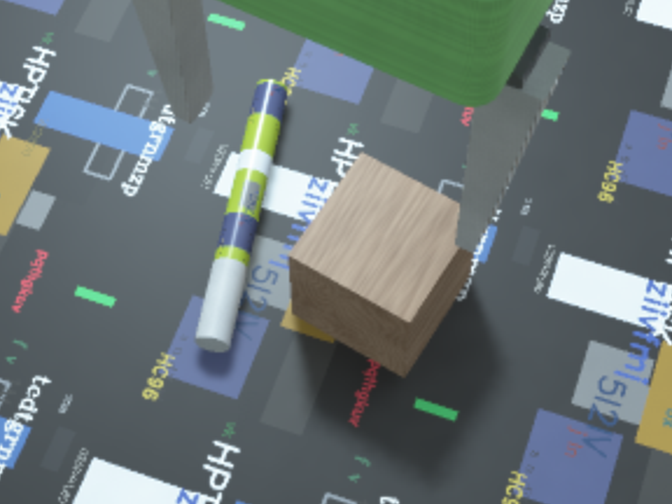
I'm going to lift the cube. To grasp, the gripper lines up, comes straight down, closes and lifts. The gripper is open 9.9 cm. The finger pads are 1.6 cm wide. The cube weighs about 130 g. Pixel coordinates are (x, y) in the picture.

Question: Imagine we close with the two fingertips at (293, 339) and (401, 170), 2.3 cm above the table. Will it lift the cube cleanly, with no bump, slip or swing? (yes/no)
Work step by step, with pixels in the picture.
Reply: Way in: clear.
The fingers overlap it by 3.7 cm from their tips.
Width at the pads: 6.0 cm
Once gripped, the pads press on it head-on.
Weight: about 130 g
Center of mass: (383, 266), 1.8 cm horizontally from the middle of where it's gripped
The pads can hold that.
Answer: yes
